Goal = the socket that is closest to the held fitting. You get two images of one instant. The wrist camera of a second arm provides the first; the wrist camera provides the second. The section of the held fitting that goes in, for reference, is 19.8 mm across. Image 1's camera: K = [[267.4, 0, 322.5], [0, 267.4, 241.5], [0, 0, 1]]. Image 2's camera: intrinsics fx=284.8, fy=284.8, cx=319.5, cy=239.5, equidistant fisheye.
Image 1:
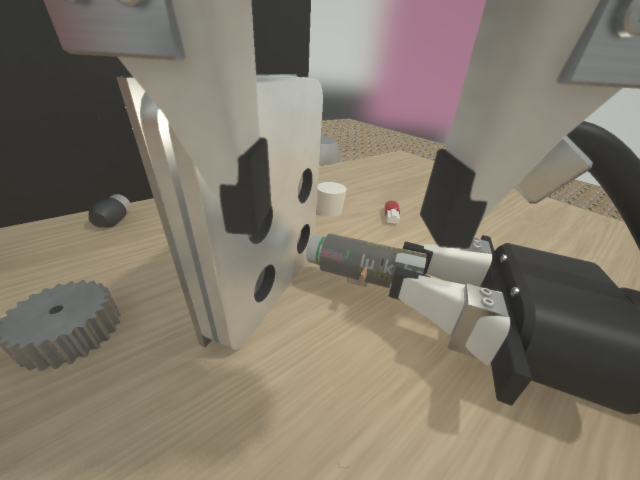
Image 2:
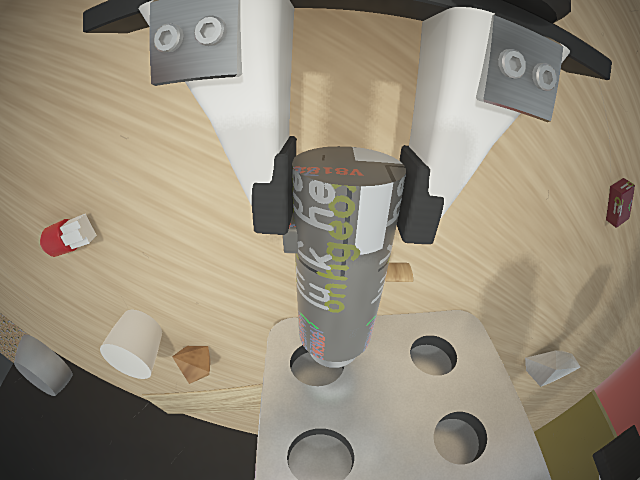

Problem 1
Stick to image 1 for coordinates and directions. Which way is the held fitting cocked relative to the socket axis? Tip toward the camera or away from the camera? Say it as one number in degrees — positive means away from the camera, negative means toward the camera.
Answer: 1
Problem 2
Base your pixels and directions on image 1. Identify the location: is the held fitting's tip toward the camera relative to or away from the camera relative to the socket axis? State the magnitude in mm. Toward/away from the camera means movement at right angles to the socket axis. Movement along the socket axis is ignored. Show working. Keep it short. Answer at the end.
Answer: Image 1: tip at (311, 248), socket at (303, 238)
Image 2: tip at (333, 347), socket at (317, 362)
Let g be the gap along the axis, d the offset away from image 1's camera, and s the offset downward in image 1
s ≈ 5.0 mm
In image 1 it looks 7.1 mm out along the axis: 0.94 g + 0.34 d = 7.1
In image 2 it looks 6.3 mm across the axis (right is positive): -0.83 d + 0.55 s = 6.3
Solving: g = 9.1 mm, d = -4.3 mm
So: 4.3 mm toward
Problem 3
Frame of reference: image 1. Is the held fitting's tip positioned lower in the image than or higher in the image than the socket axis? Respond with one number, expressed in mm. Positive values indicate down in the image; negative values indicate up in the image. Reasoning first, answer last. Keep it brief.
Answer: Tip at (311, 248), socket at (303, 238)
Gap along the axis ≈ 9.2 mm
Pushed straight in, it lands at (299, 245)
Its miss has a component of 6.9 px down in the image
Scale that way ≈ 1.4 px/mm
Offset = 6.9 / 1.4 = 4.9 mm
So: 4.9
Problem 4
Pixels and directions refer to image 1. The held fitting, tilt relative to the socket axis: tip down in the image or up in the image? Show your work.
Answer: Tip at (311, 248)
50 mm back along its center line: (383, 265)
If it were straight, that would be at (382, 269)
The difference has a component of 3.6 px up in the image
At about 1.55 px/mm, that's 3.6 / 1.55 = 2.3 mm
Its rear end leans asin(2.3 / 50) = 3° that way, so its tip points down in the image
So: Down
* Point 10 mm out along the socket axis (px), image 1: (316, 242)
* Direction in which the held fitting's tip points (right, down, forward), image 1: [-0.93, -0.21, 0.29]
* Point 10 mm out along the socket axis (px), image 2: (317, 349)
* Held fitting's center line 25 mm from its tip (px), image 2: (337, 306)
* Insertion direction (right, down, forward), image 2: [-0.02, 0.84, 0.54]
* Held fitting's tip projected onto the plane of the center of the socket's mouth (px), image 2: (332, 359)
